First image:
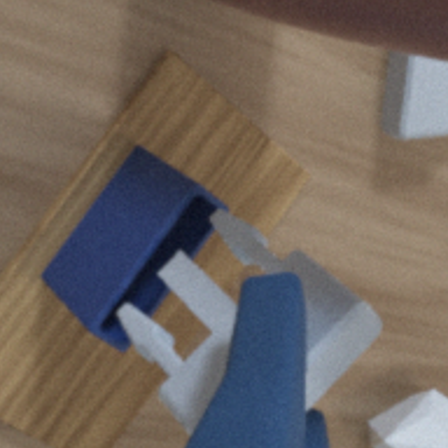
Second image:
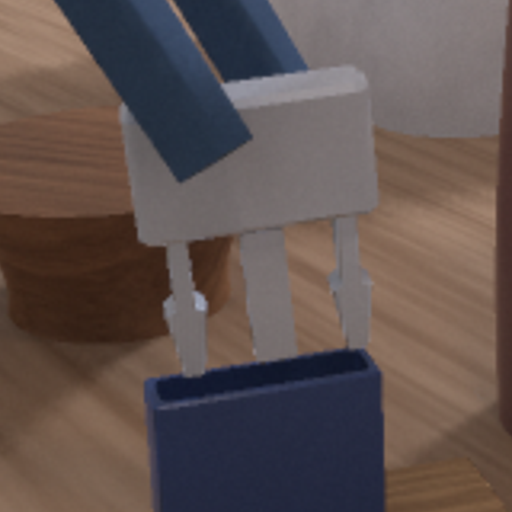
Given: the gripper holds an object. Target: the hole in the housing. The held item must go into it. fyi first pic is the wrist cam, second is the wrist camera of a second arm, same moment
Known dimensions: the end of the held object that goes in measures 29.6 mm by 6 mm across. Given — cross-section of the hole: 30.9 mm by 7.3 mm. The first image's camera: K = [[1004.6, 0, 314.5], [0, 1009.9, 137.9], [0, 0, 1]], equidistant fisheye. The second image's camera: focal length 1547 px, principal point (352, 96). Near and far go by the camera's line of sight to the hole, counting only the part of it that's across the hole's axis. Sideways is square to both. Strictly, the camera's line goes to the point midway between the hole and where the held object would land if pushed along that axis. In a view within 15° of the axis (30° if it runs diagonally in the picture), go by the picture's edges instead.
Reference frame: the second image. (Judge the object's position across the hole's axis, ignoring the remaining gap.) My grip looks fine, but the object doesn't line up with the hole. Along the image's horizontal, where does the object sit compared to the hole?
To the right of it.
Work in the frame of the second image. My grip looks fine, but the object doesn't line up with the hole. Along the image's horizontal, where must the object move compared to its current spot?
To the left of it.
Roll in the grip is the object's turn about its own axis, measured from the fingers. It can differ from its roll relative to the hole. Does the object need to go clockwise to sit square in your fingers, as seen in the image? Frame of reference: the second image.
Yes
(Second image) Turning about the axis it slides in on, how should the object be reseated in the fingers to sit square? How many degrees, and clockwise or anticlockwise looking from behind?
30.4 degrees clockwise
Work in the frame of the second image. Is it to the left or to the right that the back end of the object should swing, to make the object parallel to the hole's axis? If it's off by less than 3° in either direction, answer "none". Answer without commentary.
right
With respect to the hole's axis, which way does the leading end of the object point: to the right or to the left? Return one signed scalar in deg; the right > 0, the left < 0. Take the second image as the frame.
3.6
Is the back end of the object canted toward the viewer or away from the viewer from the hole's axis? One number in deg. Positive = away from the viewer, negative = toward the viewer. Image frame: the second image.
-5.0
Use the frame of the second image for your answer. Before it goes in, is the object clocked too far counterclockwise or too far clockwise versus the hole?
clockwise
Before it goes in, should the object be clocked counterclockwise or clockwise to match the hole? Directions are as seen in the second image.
counterclockwise
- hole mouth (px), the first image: (160, 269)
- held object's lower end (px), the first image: (176, 269)
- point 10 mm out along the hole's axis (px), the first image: (186, 291)
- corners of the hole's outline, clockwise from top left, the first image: (197, 191), (223, 211), (124, 346), (97, 329)
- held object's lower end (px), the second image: (275, 351)
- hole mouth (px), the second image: (262, 374)
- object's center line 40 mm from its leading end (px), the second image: (243, 95)
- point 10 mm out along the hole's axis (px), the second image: (259, 311)
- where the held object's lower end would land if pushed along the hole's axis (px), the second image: (276, 373)
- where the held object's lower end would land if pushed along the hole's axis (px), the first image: (168, 262)
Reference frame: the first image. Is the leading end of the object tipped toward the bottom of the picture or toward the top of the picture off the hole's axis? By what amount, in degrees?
up, 4.3°
